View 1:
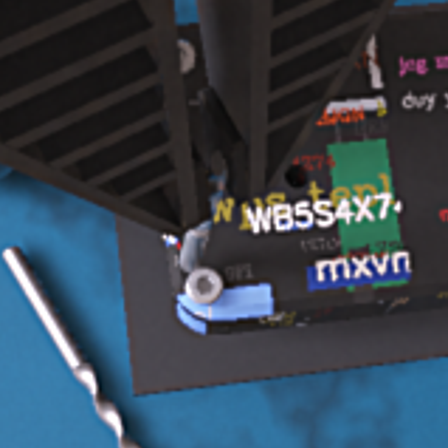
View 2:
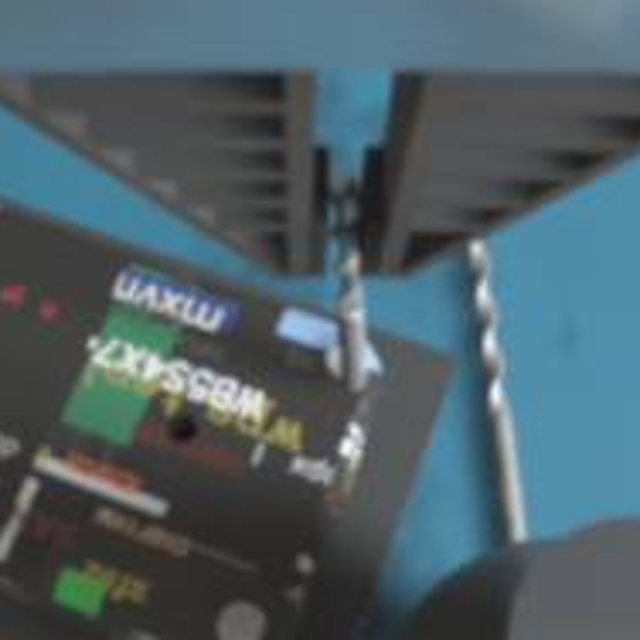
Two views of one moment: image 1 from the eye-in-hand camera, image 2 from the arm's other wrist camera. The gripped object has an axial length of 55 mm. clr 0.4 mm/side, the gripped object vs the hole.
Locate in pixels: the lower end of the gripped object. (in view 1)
(189, 262)
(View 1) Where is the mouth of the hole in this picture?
(296, 176)
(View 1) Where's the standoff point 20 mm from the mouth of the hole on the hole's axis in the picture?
(307, 141)
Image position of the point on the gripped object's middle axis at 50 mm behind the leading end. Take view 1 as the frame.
(213, 176)
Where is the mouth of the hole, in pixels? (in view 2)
(182, 428)
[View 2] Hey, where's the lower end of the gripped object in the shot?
(353, 381)
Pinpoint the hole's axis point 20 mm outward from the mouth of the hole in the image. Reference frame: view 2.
(170, 378)
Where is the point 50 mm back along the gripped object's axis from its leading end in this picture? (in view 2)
(342, 205)
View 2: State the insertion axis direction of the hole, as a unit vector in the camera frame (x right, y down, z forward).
[0.00, 0.45, 0.89]
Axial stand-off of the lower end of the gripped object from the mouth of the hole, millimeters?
3.9 mm
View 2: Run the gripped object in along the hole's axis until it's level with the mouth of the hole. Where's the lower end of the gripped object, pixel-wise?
(352, 390)
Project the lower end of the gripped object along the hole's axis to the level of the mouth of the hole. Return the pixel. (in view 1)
(189, 267)
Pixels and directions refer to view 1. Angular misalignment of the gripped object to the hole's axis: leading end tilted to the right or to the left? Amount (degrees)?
left, 4°
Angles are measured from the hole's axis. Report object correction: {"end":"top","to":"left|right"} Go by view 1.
{"end":"top","to":"left"}
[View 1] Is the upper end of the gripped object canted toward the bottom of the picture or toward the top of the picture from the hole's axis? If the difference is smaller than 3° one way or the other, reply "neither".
neither
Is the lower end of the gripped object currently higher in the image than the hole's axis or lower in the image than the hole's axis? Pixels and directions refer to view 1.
lower
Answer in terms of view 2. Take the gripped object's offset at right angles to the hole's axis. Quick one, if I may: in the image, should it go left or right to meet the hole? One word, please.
left
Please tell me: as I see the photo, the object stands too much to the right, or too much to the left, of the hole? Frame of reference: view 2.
Too much to the right
